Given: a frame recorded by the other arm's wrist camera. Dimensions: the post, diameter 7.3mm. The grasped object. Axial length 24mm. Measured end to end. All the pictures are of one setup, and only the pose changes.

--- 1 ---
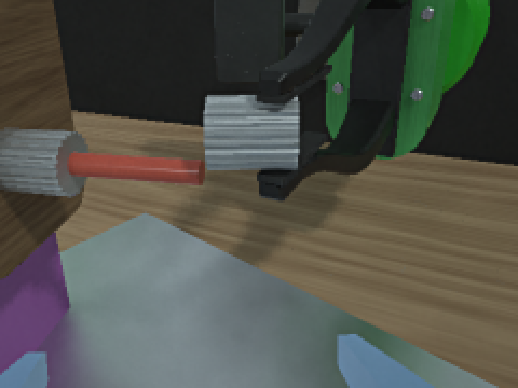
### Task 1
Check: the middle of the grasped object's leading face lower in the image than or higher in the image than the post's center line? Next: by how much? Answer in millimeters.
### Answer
higher, 11 mm
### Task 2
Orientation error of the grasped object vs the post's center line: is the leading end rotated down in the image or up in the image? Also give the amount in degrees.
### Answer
down, 3.6 degrees
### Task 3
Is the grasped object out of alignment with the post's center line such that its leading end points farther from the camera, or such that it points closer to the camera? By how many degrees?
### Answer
closer, 10.1 degrees
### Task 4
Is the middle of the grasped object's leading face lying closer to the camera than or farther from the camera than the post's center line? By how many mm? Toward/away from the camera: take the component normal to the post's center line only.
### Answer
closer, 3 mm
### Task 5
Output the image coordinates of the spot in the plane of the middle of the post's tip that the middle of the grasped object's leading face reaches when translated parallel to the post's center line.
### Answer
(200, 132)

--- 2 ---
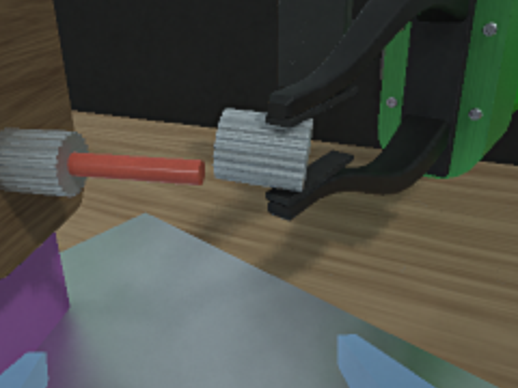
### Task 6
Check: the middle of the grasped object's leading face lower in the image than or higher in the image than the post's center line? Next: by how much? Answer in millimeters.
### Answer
higher, 9 mm
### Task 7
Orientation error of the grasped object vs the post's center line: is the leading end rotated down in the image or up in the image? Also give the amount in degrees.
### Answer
up, 4.8 degrees
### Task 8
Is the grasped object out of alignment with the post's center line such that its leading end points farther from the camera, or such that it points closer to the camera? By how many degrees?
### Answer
closer, 2.2 degrees
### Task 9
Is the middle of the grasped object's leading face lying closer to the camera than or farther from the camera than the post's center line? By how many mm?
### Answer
farther, 2 mm
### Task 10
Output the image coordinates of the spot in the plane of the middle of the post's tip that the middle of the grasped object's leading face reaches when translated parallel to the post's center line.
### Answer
(205, 142)

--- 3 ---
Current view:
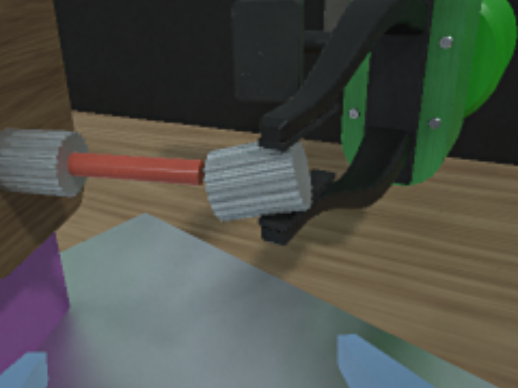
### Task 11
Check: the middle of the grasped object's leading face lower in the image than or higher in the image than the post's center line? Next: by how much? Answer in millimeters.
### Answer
lower, 3 mm
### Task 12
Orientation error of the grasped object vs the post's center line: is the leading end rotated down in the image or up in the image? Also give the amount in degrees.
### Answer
down, 13.3 degrees
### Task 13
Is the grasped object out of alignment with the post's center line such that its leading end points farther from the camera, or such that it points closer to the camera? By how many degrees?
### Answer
farther, 7.3 degrees
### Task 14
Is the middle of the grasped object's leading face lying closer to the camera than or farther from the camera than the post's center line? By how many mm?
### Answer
farther, 2 mm
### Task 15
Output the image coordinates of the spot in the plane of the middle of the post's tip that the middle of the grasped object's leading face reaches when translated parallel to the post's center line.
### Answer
(202, 184)

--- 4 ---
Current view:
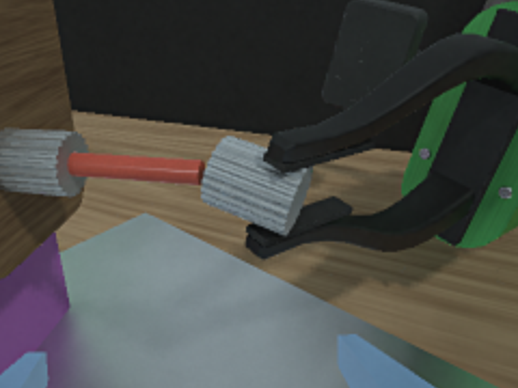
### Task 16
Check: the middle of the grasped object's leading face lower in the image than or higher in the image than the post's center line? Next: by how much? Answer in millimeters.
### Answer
higher, 1 mm
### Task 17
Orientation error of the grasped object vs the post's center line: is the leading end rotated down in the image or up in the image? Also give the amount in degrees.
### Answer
up, 16.2 degrees
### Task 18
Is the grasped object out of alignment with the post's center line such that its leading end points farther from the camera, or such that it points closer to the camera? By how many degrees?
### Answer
farther, 4.6 degrees
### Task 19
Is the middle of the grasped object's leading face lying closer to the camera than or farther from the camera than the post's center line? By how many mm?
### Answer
0 mm
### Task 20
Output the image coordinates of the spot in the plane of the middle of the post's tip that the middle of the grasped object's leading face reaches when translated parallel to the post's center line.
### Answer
(201, 168)

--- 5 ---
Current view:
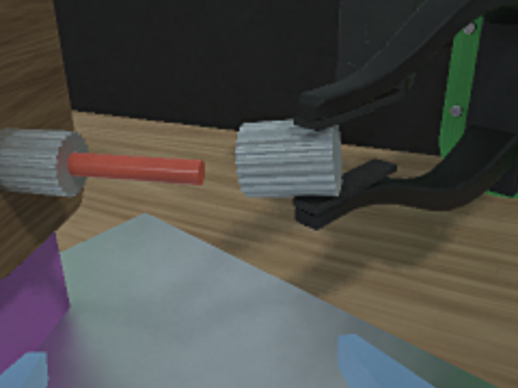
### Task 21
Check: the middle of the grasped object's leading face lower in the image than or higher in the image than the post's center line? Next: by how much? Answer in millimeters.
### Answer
higher, 4 mm
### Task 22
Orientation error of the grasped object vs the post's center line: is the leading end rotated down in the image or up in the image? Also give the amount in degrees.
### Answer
down, 5.8 degrees
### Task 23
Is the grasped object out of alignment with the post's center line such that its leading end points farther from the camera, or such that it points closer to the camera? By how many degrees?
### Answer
farther, 5.3 degrees
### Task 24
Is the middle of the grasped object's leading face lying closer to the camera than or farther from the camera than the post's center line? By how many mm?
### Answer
closer, 2 mm
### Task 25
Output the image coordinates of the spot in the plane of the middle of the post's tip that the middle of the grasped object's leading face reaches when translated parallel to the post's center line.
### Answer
(200, 157)

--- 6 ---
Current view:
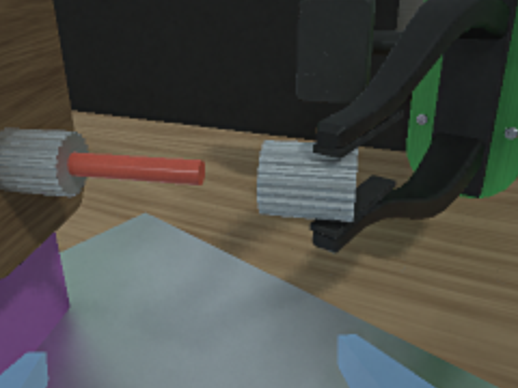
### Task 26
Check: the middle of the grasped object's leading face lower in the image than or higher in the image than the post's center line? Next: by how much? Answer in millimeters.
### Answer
0 mm
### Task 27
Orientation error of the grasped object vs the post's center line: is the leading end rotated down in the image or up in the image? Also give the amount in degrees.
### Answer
0.0 degrees
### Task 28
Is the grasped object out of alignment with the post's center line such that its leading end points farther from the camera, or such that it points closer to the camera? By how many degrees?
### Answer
0.0 degrees
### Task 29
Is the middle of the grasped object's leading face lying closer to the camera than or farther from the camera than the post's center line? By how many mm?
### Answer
0 mm
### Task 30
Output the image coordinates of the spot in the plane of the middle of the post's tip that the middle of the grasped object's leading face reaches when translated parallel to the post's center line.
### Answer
(201, 172)

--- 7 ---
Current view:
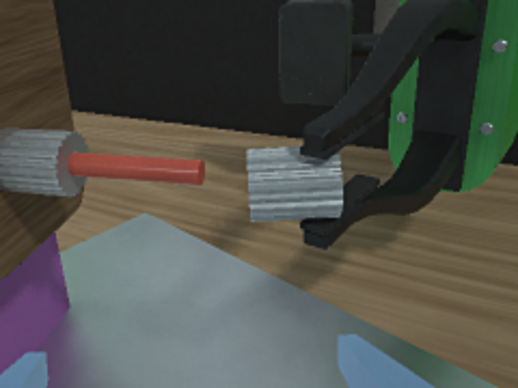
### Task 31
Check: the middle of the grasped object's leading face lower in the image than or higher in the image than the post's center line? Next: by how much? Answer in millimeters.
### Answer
lower, 3 mm
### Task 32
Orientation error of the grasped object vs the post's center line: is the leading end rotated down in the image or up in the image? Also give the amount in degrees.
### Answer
down, 7.4 degrees
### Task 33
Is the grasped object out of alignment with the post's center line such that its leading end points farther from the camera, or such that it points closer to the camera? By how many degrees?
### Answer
closer, 10.2 degrees
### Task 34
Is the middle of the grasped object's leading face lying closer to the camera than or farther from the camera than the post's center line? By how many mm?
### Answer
farther, 2 mm
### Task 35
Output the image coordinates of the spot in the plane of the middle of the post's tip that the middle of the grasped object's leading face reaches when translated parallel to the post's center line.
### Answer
(203, 182)
